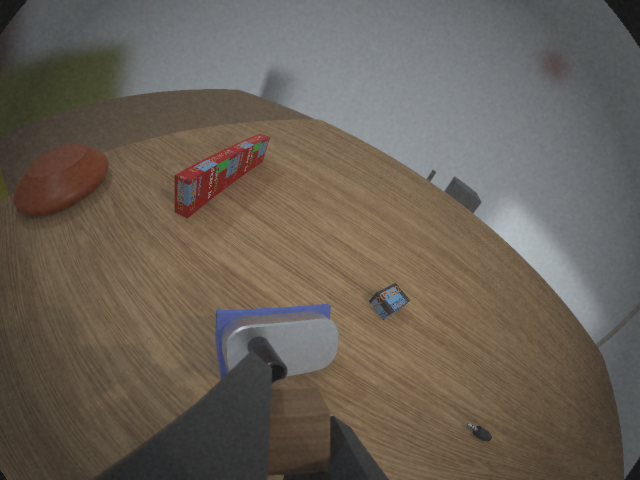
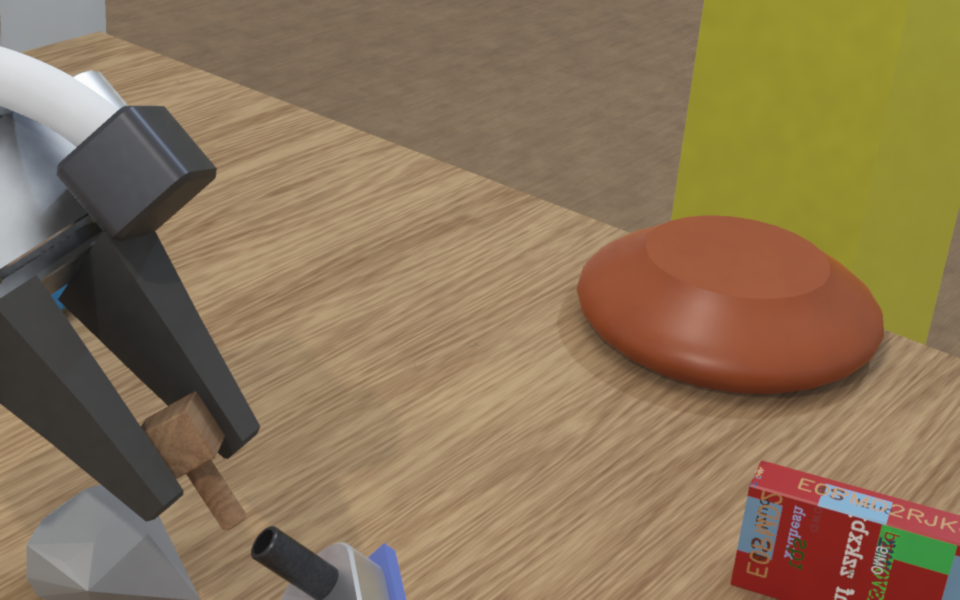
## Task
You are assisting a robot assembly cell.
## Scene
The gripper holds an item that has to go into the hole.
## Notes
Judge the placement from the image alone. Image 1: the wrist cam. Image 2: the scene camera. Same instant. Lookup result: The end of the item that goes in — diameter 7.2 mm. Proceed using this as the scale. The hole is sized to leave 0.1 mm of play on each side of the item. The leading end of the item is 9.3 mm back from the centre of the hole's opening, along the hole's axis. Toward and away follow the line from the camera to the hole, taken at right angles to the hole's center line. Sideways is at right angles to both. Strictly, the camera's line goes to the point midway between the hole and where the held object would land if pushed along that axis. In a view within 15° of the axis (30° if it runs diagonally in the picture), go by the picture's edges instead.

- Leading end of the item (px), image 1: (281, 389)
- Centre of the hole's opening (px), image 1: (274, 373)
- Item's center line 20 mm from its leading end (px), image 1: (285, 417)
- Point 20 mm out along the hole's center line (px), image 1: (297, 408)
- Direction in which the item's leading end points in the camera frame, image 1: [-0.17, 0.19, 0.97]
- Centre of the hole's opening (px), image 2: (263, 541)
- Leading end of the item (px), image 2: (235, 522)
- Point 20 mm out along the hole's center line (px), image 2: (203, 502)
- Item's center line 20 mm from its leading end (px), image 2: (193, 458)
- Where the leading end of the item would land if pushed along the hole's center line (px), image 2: (262, 540)
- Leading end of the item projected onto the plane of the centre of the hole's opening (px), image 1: (272, 374)
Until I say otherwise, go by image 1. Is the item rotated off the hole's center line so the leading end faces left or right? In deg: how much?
9° right
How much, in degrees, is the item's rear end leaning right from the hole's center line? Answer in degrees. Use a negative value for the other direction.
-9
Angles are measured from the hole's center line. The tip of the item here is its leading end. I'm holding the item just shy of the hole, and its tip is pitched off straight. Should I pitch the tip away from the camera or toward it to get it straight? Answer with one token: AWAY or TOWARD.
TOWARD
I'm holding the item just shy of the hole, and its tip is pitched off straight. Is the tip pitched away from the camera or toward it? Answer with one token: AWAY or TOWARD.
AWAY
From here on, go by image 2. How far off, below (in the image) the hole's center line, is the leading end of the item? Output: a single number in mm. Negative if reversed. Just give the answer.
-0.1
